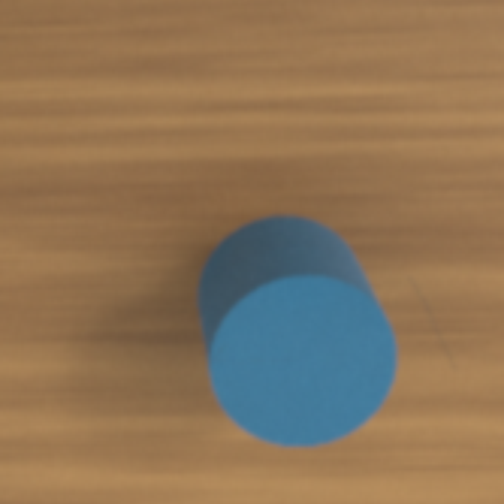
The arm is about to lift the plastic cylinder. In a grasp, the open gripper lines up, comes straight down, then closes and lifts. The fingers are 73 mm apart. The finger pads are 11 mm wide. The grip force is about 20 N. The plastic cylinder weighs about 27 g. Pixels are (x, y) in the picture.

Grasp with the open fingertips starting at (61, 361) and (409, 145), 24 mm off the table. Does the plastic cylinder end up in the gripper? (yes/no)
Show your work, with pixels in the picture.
Way in: clear.
The fingers overlap it by 11 mm from their tips.
They meet a corner or a slope.
That's too steep for friction to hold.
Answer: no
